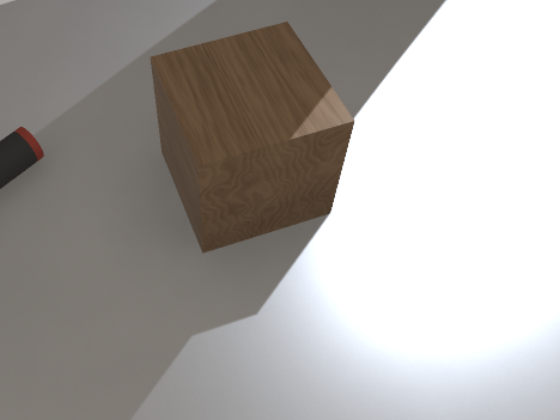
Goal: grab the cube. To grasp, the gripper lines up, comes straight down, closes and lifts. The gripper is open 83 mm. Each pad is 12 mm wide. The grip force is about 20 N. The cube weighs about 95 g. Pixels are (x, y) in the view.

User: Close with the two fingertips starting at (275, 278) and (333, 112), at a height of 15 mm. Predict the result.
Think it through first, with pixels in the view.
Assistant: Way in: clear.
The fingers overlap it by 39 mm from their tips.
They meet a corner or a slope.
That's too steep for friction to hold.
Answer: It slips out as the fingers close.
